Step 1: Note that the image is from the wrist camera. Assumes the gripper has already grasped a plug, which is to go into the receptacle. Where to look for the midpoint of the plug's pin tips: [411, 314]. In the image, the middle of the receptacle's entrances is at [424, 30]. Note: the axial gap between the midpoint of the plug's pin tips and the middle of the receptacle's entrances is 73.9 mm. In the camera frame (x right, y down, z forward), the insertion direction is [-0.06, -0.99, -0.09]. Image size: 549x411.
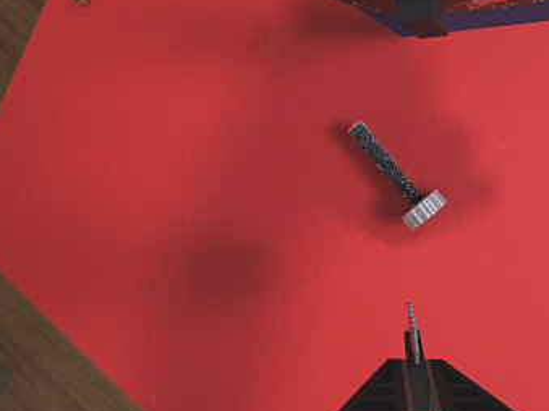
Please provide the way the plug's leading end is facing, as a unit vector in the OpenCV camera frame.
[-0.08, -0.99, -0.06]
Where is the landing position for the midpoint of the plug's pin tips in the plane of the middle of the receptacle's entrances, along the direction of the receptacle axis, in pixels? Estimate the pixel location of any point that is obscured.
[394, 32]
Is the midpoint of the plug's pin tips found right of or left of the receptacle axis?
Left
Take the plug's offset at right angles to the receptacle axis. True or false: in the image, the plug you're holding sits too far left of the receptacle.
True
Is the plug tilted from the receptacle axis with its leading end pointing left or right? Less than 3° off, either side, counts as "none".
none
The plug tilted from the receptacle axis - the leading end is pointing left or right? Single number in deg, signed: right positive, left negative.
-0.9
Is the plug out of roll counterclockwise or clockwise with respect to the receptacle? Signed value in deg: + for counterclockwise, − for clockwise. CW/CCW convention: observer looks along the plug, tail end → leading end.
-15.9
